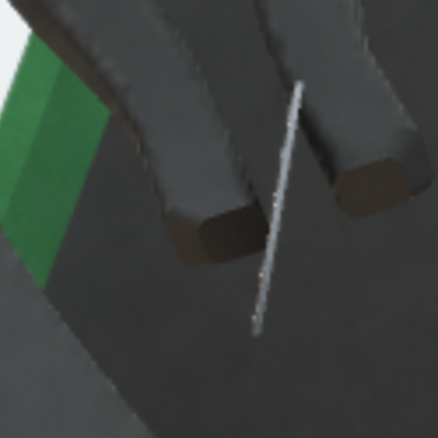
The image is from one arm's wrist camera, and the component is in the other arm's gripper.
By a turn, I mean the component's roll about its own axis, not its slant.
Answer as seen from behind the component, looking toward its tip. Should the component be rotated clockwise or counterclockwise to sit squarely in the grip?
Clockwise
